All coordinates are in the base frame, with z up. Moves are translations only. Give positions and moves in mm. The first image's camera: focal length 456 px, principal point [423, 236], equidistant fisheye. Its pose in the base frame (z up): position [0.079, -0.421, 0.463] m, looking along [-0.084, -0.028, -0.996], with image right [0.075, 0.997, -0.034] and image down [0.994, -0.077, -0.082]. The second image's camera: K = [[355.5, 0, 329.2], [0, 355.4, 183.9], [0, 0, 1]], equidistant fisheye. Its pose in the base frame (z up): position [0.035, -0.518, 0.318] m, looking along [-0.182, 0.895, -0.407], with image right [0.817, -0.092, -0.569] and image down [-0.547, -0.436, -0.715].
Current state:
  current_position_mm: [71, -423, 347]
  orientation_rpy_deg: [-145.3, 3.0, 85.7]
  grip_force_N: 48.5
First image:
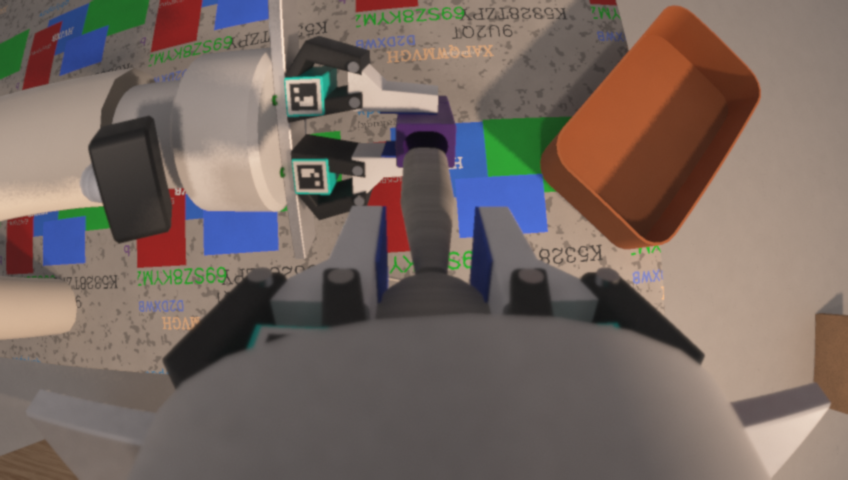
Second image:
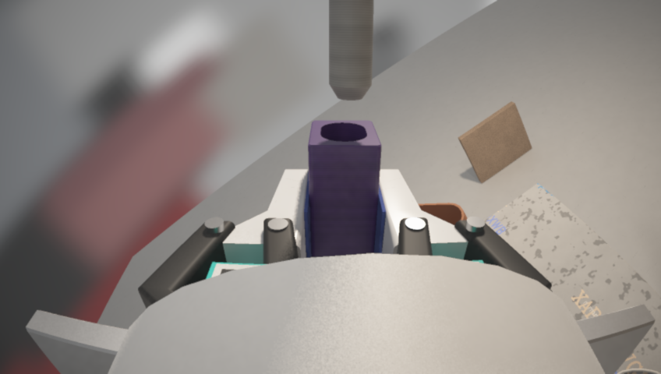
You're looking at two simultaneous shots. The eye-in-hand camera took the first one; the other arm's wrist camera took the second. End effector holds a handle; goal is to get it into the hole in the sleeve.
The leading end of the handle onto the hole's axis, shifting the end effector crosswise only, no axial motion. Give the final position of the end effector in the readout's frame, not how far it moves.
[70, -422, 348]

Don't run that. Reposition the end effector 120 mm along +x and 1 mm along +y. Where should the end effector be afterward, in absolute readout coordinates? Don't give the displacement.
[191, -422, 347]
